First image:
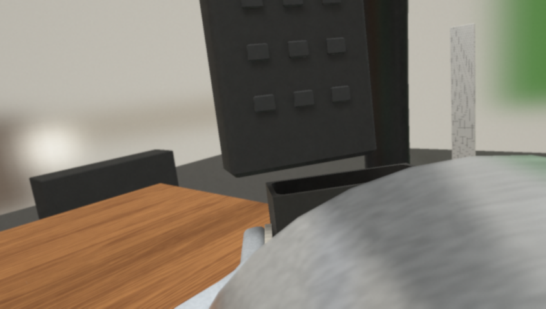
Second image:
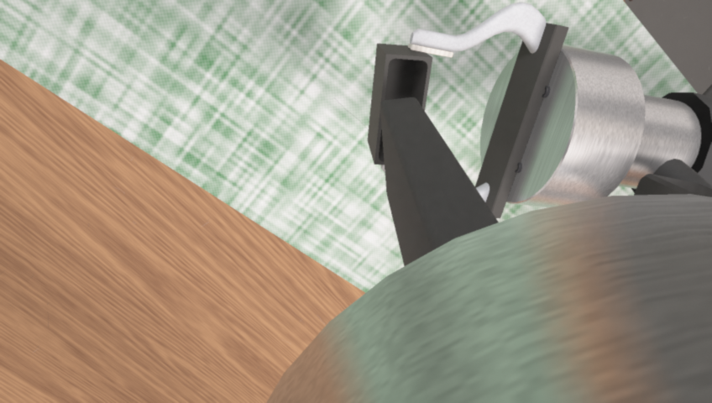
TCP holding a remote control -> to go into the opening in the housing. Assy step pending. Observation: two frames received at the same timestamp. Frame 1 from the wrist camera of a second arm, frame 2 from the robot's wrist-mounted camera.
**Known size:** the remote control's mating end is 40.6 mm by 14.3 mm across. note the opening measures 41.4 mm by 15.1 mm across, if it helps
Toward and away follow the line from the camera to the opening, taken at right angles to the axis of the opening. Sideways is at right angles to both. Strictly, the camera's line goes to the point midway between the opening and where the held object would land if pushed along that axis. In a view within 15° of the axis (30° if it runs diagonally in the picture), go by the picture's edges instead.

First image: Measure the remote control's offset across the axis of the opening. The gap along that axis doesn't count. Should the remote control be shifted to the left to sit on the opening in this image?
No
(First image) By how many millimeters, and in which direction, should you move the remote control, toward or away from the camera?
3.2 mm away from the camera
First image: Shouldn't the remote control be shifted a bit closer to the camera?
No
